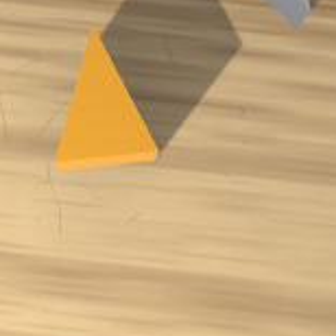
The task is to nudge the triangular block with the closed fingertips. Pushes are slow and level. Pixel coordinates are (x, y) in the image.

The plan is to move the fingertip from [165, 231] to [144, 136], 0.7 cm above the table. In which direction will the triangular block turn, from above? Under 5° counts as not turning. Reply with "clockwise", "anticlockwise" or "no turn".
anticlockwise
